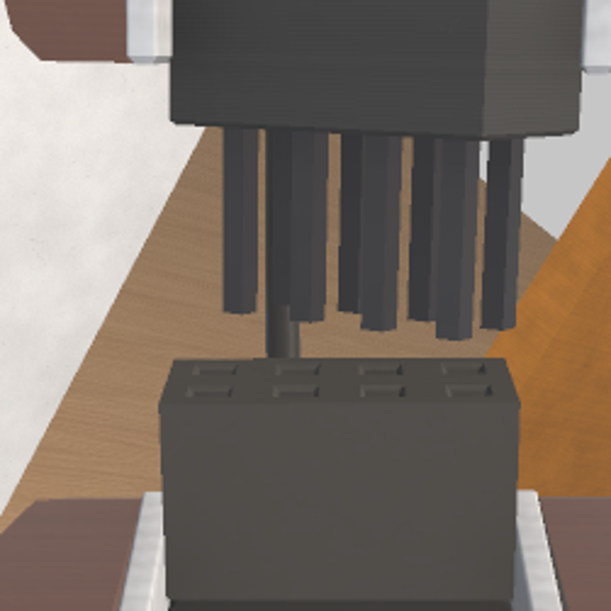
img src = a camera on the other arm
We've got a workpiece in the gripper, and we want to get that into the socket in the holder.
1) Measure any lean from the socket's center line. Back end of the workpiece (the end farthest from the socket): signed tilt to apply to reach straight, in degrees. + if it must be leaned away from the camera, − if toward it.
-4°
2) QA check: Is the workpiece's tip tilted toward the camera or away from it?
The tip is tilted 4° toward the camera.
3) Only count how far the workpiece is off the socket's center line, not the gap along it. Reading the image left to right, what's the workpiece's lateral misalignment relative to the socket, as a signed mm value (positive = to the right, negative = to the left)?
+2 mm
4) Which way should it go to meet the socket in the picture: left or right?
Left
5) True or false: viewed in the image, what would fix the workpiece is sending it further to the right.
False
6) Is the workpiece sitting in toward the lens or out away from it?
out
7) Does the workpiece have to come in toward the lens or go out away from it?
in
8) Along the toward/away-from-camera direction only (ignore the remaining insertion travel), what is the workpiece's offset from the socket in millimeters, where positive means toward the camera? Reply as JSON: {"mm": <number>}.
{"mm": -2}
